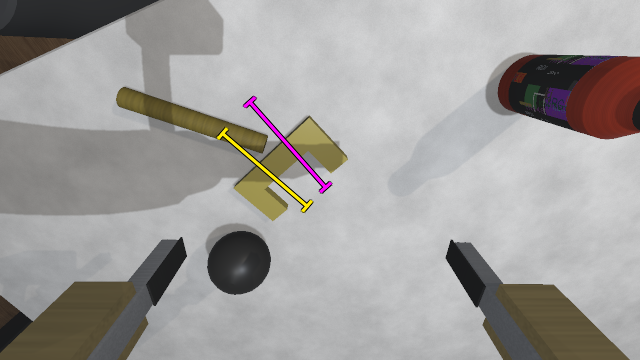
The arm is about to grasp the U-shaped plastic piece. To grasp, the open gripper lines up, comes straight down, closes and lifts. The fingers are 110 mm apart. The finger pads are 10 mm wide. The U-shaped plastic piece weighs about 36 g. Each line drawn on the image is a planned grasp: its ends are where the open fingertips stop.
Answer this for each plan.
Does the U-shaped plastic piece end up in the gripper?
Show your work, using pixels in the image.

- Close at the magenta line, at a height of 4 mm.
Open fingertips: [249, 102] and [325, 187]
Way in: clear.
The fingers overlap it by 6 mm from their tips.
Width at the pads: 22 mm
Once gripped, the pads press on it head-on.
Weight: about 36 g
Center of mass: [285, 168], 21 mm horizontally from the middle of where it's gripped
The pads can hold that.
Answer: Yes.
